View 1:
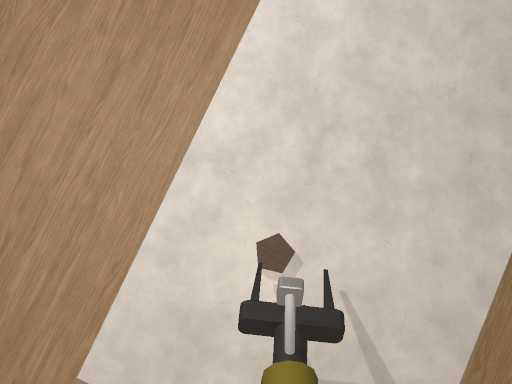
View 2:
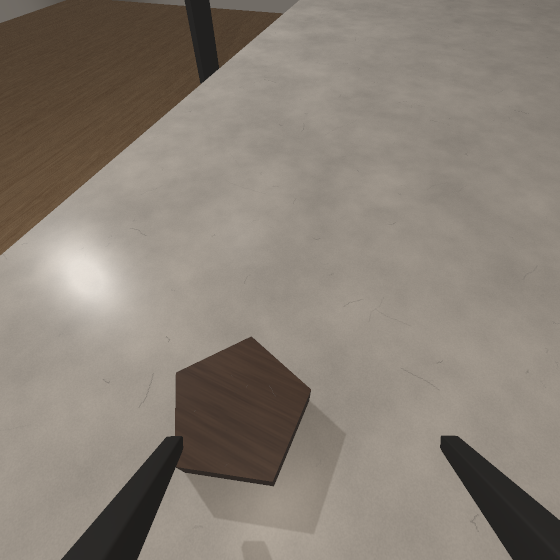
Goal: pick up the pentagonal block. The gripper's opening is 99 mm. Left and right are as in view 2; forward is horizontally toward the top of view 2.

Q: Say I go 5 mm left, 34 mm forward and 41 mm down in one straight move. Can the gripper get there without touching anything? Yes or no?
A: No
